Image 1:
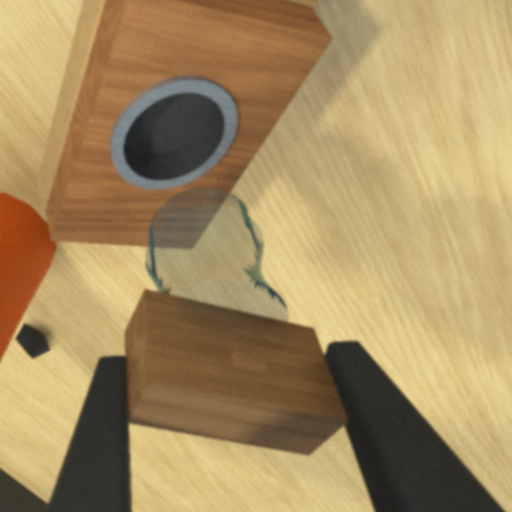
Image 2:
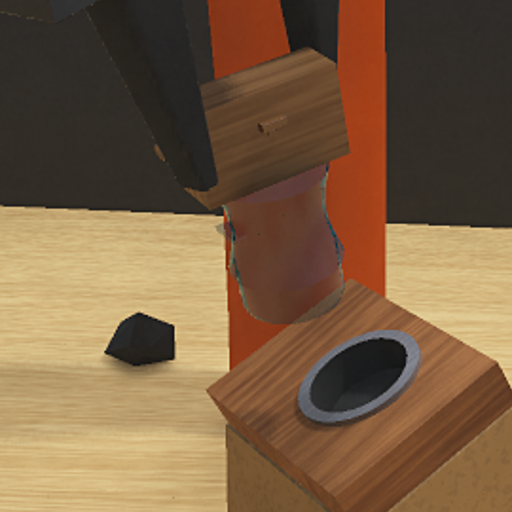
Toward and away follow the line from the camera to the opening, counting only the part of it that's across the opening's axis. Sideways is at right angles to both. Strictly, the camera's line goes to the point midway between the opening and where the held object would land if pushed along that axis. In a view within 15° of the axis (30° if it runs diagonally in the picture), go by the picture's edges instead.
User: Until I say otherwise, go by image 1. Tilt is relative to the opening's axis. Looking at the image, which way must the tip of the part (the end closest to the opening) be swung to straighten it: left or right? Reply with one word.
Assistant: left
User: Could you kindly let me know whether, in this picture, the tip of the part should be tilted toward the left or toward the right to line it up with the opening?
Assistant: The tip should be tilted toward the left.
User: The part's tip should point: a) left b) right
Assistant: a
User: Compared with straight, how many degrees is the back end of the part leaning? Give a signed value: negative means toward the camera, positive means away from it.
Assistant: -17°
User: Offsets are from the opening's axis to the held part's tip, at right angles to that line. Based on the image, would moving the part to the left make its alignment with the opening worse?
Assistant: Yes
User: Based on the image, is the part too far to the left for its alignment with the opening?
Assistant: Yes
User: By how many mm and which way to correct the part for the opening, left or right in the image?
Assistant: 2.3 mm right
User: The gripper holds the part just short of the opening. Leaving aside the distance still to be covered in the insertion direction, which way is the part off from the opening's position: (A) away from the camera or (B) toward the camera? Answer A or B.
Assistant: A
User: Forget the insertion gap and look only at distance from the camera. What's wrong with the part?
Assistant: Too far from the camera.
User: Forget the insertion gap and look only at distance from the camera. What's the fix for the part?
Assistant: Move it toward the camera.
